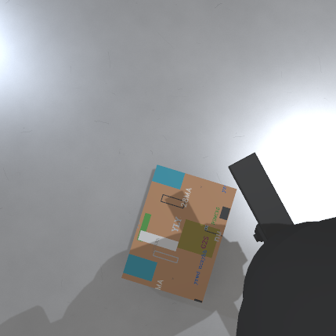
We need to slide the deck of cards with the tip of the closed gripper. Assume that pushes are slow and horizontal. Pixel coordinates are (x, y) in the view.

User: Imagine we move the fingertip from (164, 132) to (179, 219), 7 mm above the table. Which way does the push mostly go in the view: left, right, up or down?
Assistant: down

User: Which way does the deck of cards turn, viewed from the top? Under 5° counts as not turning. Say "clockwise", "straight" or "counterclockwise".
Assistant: straight
